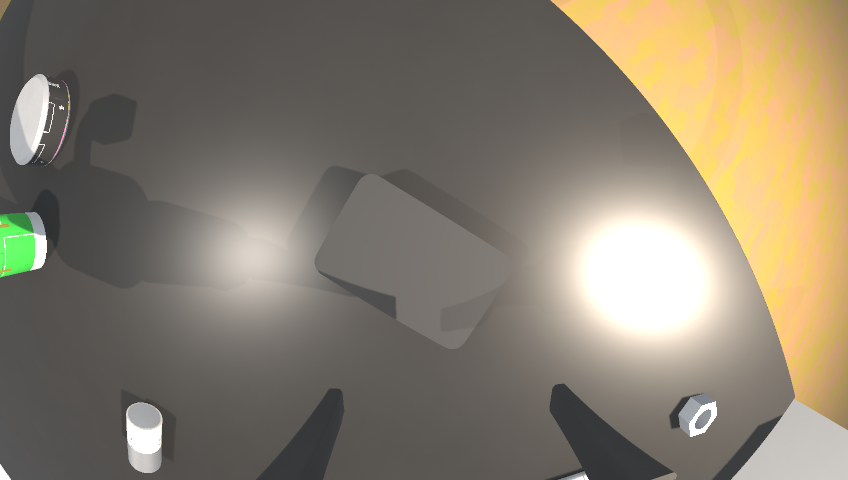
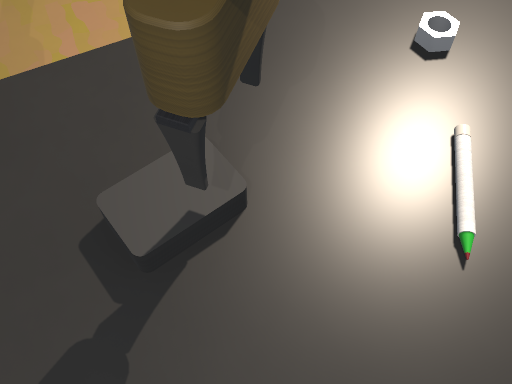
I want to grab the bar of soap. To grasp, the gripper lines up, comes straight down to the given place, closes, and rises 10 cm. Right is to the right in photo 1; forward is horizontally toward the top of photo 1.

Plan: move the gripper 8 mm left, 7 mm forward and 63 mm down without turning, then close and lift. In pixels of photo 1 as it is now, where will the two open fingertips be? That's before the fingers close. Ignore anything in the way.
(351, 325) and (496, 325)

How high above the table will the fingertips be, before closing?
33 mm

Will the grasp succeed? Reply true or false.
false
